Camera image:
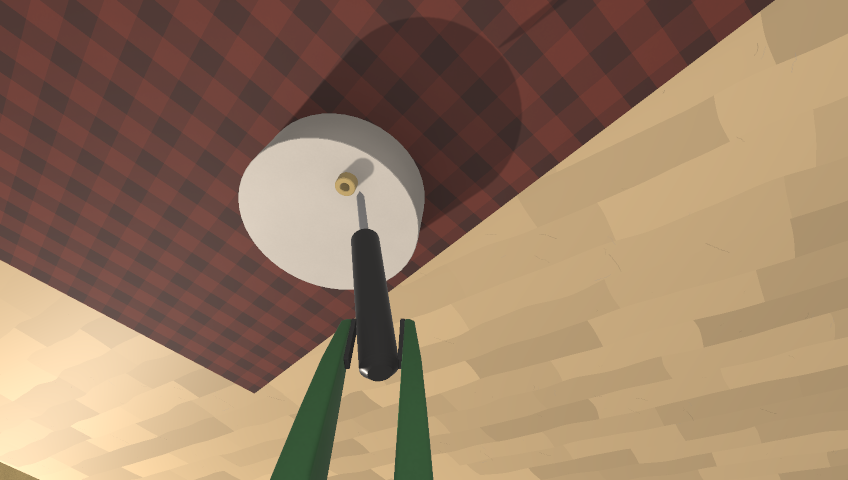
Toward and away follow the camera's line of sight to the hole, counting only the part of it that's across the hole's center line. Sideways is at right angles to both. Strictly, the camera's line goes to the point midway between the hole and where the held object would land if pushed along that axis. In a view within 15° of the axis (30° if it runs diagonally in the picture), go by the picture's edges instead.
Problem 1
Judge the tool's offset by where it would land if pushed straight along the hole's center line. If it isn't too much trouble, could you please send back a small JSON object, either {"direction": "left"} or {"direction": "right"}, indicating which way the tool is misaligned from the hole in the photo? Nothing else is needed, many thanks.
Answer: {"direction": "right"}

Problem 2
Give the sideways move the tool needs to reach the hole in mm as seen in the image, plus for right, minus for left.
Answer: -6.7 mm

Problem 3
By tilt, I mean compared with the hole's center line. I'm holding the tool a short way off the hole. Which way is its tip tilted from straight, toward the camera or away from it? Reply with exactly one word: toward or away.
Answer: away

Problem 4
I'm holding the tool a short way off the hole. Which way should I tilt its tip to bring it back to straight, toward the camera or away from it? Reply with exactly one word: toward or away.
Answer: toward

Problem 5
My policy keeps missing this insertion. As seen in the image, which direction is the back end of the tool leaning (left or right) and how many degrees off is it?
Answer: Right, 13 degrees

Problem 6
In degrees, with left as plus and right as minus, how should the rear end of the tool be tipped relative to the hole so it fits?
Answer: +13°

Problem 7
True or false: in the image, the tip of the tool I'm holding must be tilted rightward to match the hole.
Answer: True
